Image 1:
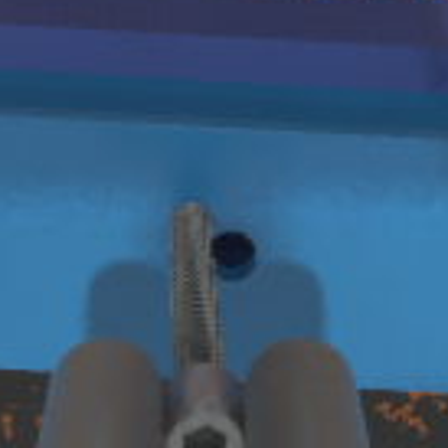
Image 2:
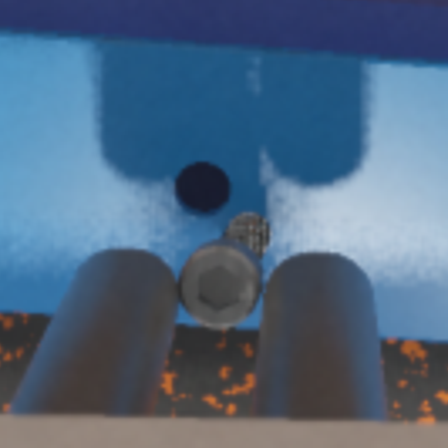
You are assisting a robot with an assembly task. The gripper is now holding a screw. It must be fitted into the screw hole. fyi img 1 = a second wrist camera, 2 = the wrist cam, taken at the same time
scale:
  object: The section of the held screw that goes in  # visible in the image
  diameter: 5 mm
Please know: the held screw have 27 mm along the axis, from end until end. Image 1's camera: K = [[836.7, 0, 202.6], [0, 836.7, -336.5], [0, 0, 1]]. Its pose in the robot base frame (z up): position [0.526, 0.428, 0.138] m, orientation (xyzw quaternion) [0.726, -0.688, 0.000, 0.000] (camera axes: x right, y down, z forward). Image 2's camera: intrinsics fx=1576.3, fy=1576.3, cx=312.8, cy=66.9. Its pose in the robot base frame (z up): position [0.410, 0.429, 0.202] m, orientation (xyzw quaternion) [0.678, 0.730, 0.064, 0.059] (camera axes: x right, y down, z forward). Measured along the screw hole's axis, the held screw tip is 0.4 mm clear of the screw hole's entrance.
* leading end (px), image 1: (189, 219)
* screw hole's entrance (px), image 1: (231, 256)
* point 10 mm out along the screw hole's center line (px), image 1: (234, 320)
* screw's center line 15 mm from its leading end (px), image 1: (196, 327)
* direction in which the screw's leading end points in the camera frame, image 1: [-0.07, -0.09, 0.99]
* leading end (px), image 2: (249, 233)
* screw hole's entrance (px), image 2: (202, 189)
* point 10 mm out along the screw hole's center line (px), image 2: (195, 213)
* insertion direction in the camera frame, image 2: [0.00, -0.17, 0.98]
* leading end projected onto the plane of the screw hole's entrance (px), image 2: (249, 232)
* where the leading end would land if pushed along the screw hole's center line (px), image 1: (189, 217)

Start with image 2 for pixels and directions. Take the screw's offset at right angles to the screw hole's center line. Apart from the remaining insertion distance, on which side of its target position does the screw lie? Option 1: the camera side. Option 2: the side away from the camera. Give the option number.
2

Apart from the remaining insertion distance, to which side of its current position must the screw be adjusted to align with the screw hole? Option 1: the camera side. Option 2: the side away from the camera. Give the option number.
1

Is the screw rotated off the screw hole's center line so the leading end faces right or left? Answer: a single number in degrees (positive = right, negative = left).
+5

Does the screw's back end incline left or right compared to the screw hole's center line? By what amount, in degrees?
5° left

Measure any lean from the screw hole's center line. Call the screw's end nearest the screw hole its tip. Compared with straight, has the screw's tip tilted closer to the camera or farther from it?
Farther from the camera.

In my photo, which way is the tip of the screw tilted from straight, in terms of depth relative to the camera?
Away from the camera

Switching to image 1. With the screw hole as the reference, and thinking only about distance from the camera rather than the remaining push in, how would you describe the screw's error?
Closer to the camera than the target
